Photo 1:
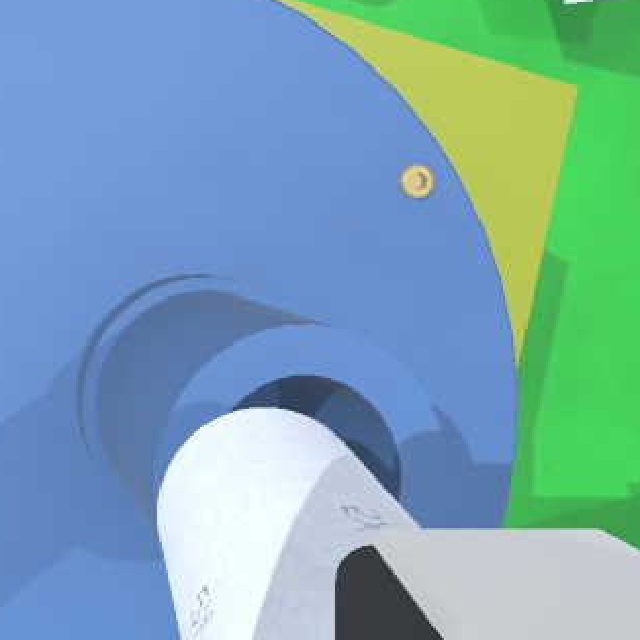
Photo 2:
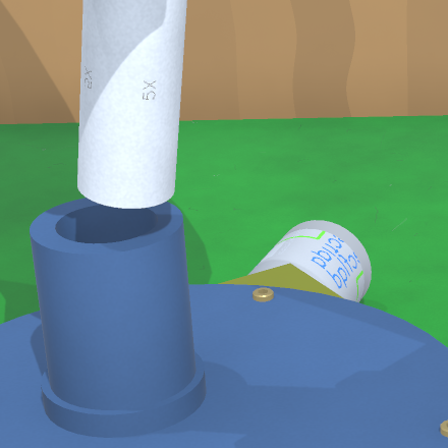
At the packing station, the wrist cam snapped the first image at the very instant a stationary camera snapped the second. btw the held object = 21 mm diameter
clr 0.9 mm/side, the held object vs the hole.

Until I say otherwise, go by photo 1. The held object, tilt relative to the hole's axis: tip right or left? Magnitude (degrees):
Right, 8 deg

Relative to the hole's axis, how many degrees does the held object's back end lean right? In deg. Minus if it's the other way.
-8

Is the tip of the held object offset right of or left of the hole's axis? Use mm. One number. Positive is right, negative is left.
-8.4

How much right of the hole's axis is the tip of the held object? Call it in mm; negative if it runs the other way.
-8.4
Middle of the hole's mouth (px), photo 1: (303, 479)
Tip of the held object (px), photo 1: (263, 512)
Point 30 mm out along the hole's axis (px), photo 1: (450, 592)
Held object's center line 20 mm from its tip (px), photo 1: (315, 615)
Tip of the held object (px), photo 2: (126, 188)
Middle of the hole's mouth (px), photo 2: (106, 223)
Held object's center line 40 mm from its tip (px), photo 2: (134, 13)
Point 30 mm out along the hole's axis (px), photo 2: (93, 95)
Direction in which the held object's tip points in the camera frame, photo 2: [-0.13, 0.86, 0.49]
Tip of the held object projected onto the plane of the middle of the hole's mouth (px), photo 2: (130, 232)
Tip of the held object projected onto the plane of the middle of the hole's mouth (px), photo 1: (230, 480)
